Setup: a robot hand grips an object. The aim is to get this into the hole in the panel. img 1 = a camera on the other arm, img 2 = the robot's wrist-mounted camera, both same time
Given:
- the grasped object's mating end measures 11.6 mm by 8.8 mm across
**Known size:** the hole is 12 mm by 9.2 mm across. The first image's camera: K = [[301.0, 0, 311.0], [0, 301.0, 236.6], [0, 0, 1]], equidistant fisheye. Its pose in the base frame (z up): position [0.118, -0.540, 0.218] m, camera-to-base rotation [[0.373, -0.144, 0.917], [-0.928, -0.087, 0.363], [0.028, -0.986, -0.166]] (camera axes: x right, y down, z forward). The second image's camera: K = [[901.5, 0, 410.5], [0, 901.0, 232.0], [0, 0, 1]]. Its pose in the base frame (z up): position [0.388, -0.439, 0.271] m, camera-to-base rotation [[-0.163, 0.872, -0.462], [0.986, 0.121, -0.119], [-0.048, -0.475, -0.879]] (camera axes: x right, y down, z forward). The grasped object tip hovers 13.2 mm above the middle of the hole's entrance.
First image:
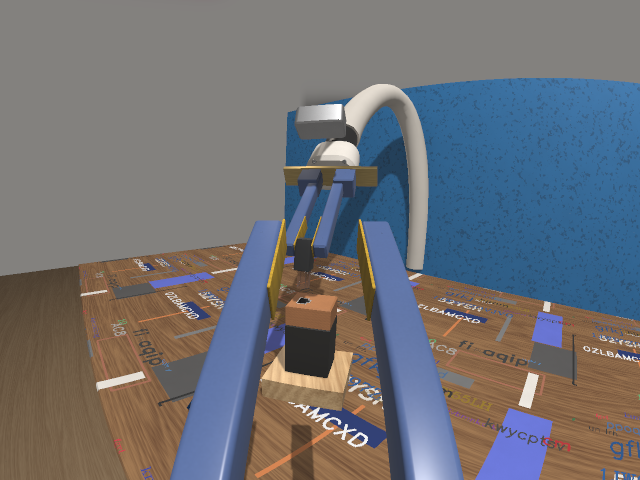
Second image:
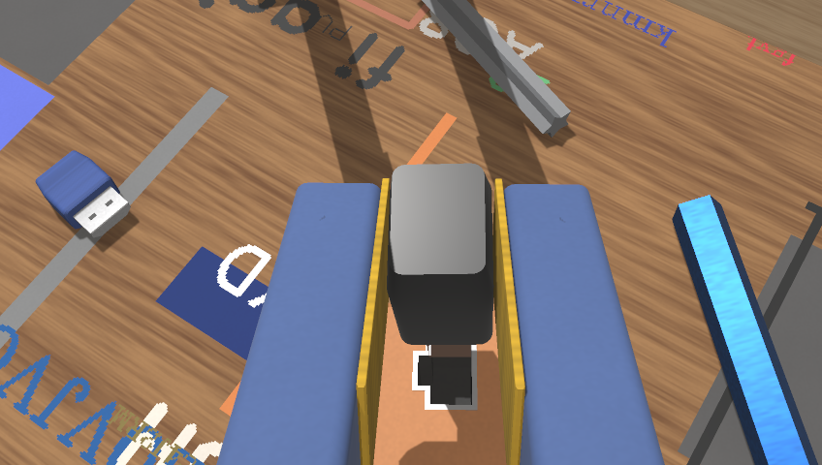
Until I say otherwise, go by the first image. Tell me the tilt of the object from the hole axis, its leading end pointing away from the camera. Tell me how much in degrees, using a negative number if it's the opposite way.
-4
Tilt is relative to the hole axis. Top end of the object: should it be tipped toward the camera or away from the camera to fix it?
toward
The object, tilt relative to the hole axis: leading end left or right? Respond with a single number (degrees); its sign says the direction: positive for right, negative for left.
-3
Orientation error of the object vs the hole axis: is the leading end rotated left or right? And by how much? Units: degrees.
3 deg left
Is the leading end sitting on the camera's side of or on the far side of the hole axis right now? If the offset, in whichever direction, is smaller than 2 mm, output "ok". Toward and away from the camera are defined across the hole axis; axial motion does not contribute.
camera's side
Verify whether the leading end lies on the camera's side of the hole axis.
yes
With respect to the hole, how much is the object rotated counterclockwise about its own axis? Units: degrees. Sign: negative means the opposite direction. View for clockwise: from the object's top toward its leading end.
0
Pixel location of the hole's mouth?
[303, 300]
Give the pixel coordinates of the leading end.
[302, 287]
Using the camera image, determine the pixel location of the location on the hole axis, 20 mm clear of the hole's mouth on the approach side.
[303, 278]
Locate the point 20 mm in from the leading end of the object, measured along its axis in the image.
[304, 263]
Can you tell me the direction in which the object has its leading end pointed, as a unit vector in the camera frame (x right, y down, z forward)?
[-0.07, 0.99, 0.09]
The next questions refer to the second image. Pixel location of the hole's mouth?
[451, 370]
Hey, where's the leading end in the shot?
[450, 322]
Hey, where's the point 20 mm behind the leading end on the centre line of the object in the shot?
[444, 277]
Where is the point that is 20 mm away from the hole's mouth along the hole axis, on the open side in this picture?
[450, 325]
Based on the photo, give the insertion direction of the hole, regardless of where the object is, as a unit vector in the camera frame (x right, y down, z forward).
[0.05, 0.47, 0.88]
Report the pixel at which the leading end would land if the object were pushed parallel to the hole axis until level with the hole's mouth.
[450, 351]
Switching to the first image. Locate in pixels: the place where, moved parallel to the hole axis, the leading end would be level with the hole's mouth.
[302, 302]
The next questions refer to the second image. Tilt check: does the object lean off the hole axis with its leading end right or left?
right
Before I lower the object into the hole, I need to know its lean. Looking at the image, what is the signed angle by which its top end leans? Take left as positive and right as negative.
2°
